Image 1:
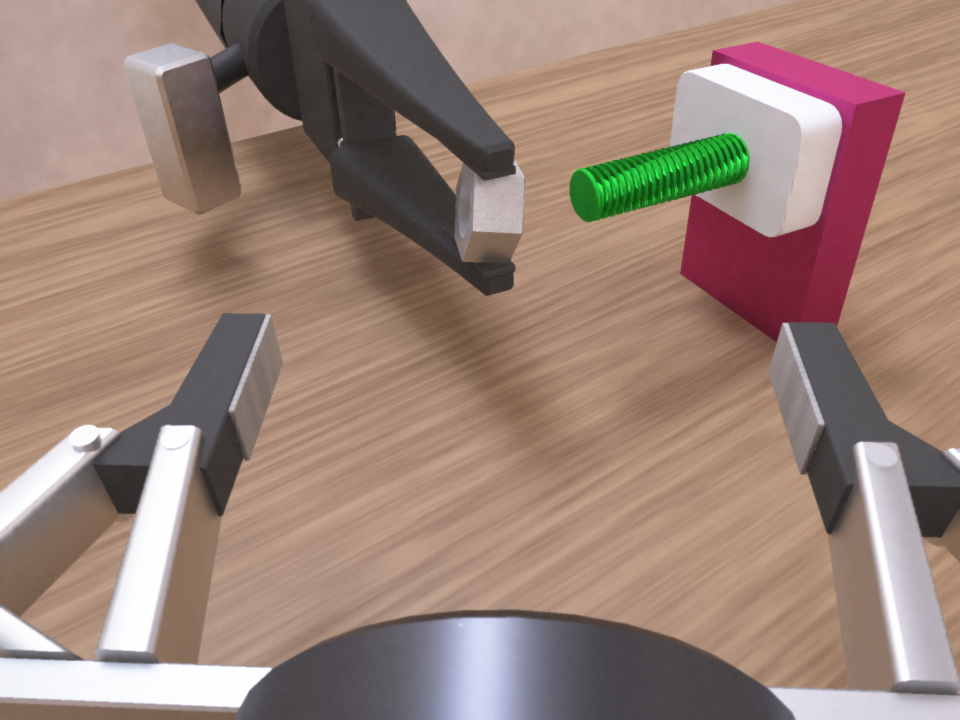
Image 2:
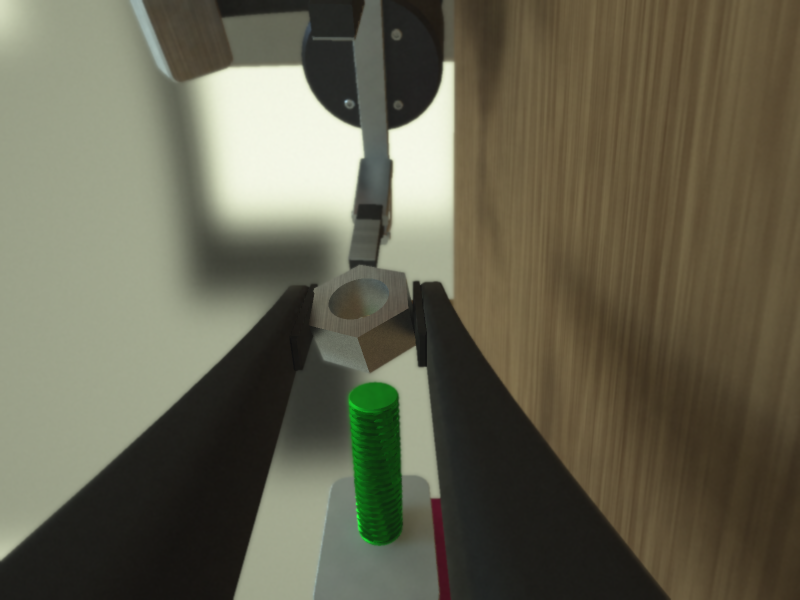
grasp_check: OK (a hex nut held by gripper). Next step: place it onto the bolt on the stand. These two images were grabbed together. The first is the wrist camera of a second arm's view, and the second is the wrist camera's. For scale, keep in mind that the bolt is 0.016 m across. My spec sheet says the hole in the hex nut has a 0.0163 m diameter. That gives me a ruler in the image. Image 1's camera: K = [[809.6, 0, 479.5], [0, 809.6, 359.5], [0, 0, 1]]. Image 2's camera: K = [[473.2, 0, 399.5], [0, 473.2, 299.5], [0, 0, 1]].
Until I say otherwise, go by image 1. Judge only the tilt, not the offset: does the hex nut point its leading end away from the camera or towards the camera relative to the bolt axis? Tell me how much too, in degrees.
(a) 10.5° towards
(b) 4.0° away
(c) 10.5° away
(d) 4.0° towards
a
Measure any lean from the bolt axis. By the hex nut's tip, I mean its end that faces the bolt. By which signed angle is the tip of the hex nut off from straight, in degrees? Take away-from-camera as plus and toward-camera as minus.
-10.5°
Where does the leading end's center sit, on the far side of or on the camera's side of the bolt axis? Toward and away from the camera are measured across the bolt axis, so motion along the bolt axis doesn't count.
far side
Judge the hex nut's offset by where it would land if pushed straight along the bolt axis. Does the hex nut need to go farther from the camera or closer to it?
Closer to the camera, by 2.1 mm.
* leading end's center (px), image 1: (511, 210)
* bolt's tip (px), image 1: (582, 196)
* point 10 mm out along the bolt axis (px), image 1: (552, 203)
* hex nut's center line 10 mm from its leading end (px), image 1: (476, 208)
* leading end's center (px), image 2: (370, 334)
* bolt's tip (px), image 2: (373, 394)
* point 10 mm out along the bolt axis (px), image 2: (372, 366)
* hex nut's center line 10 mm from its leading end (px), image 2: (361, 307)
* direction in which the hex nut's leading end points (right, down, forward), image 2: [0.18, 0.75, 0.64]
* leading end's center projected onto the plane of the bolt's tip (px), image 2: (373, 399)
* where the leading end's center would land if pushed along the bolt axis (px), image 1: (578, 193)
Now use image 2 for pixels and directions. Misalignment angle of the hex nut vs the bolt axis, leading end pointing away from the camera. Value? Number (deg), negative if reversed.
16.7
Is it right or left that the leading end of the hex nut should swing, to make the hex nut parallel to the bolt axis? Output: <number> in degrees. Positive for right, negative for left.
-10.6
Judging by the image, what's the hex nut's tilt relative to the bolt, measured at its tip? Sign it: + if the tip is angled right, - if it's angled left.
10.6°
